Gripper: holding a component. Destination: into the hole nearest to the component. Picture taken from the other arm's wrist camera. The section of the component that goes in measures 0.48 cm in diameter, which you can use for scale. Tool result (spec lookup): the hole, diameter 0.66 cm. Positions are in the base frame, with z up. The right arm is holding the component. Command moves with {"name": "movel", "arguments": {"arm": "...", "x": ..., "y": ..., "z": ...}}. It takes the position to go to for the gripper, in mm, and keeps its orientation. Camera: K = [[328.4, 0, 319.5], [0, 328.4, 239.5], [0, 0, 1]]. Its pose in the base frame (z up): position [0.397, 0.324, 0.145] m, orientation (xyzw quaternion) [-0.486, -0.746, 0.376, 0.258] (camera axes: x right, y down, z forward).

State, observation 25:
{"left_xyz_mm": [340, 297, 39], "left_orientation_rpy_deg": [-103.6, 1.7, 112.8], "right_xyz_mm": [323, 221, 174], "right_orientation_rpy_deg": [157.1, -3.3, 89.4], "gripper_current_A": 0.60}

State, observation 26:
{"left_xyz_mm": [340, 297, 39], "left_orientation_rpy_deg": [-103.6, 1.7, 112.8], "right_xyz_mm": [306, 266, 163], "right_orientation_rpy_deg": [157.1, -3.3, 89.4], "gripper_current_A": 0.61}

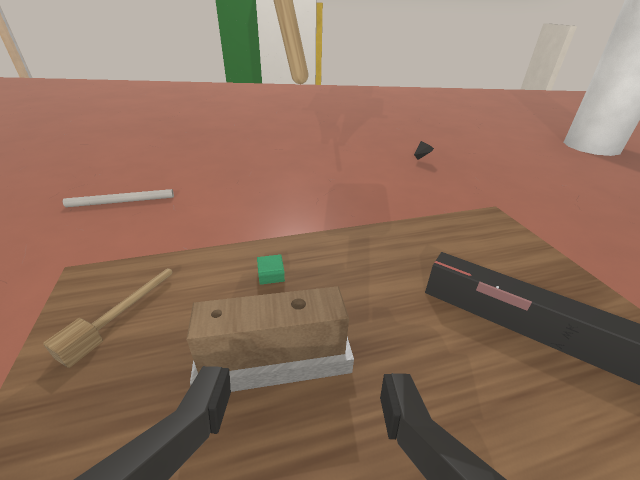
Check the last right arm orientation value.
[157.1, -3.3, 89.4]

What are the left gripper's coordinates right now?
[340, 297, 39]

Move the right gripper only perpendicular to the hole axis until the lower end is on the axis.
{"name": "movel", "arguments": {"arm": "right", "x": 307, "y": 263, "z": 163}}
